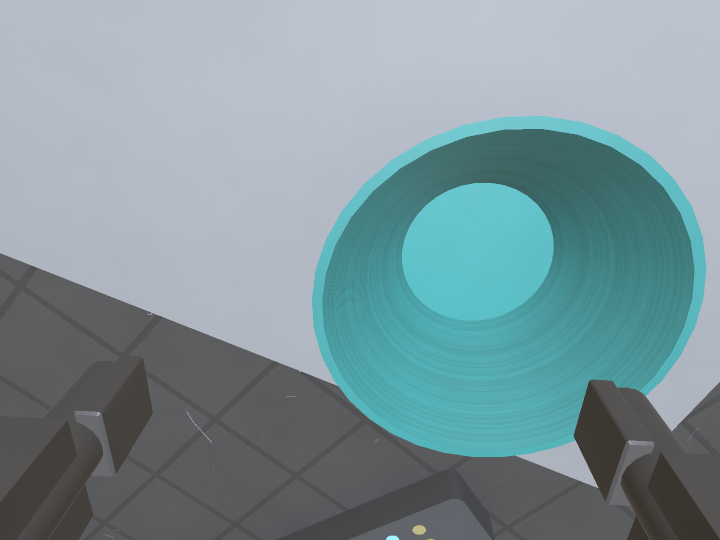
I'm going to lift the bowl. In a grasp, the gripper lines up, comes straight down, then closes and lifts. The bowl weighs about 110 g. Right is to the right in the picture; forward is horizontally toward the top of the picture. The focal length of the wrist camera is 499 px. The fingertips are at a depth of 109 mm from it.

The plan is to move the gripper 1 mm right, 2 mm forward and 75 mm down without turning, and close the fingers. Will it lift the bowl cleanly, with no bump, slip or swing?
No

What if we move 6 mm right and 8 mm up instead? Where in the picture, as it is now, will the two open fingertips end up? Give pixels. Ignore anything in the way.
(159, 411) and (623, 436)

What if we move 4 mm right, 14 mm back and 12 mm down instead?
(195, 400) and (568, 420)
